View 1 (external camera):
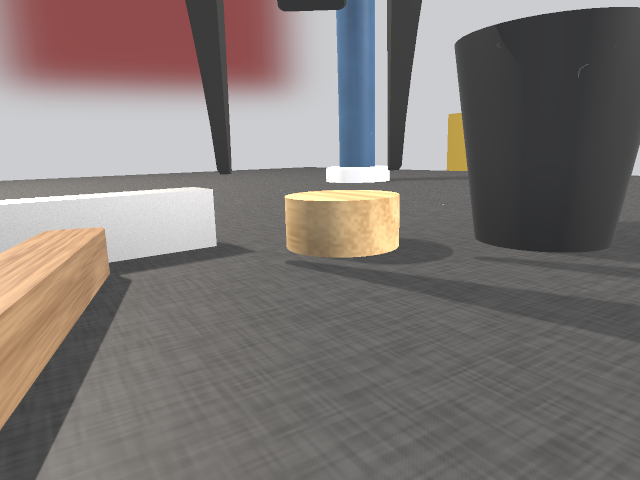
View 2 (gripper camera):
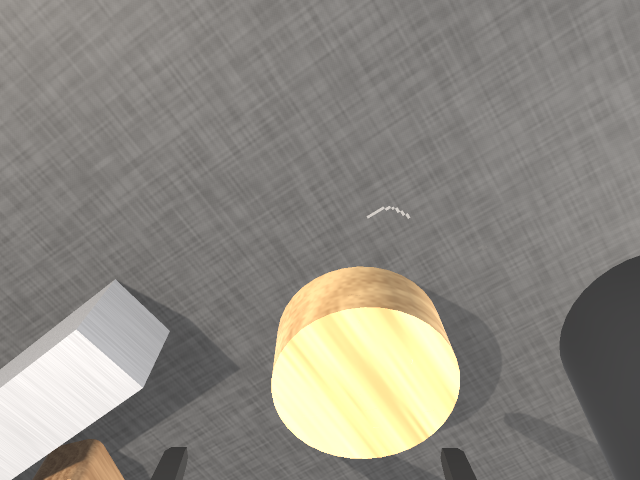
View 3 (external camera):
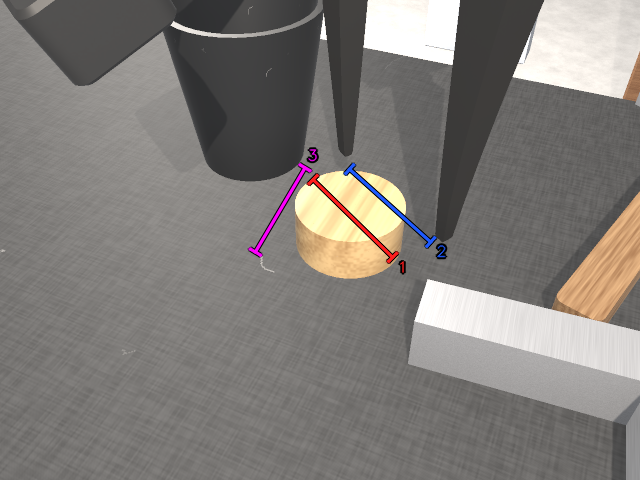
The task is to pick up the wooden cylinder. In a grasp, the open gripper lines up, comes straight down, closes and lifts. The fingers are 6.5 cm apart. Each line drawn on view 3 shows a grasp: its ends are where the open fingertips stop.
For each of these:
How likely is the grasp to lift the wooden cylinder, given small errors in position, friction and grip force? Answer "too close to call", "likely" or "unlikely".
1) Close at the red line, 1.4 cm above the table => likely
